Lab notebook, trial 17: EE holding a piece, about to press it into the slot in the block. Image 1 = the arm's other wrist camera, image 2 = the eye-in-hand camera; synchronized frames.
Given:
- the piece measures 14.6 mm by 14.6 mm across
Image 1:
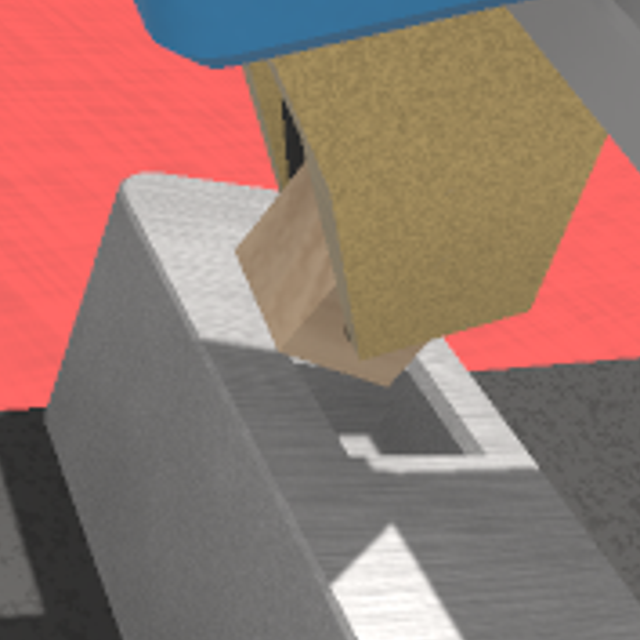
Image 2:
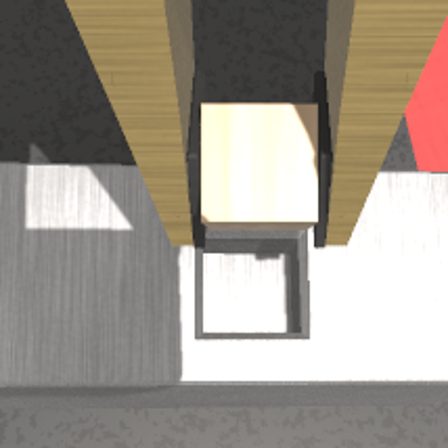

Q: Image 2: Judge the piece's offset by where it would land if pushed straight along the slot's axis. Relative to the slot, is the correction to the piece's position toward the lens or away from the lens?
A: Toward the lens
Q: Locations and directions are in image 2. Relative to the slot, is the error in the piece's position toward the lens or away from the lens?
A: Away from the lens
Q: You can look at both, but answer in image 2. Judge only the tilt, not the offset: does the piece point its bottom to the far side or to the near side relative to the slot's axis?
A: far side
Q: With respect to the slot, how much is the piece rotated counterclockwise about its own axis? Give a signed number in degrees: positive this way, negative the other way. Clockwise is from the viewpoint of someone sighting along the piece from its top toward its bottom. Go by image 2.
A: 0
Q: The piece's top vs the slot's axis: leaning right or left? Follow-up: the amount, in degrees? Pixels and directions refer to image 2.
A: 1° left
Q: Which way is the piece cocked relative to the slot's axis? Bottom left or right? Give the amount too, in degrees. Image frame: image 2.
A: 1° right
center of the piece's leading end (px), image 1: [310, 320]
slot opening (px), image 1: [385, 400]
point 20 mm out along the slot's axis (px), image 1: [459, 250]
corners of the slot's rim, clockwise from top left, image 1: [298, 353], [411, 361], [472, 448], [354, 446]
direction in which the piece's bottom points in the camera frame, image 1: [-0.62, 0.68, 0.39]
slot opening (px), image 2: [252, 283]
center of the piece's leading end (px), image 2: [259, 181]
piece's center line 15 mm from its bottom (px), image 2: [259, 171]
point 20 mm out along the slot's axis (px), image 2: [267, 249]
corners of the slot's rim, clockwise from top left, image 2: [203, 235], [299, 236], [302, 331], [203, 331]
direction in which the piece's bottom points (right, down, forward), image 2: [0.00, 0.00, 1.00]
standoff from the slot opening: 9.7 mm
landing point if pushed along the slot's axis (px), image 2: [253, 202]
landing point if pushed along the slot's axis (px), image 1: [277, 394]
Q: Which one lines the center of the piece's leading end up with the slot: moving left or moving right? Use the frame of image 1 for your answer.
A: right
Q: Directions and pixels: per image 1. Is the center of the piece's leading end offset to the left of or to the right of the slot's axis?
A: left
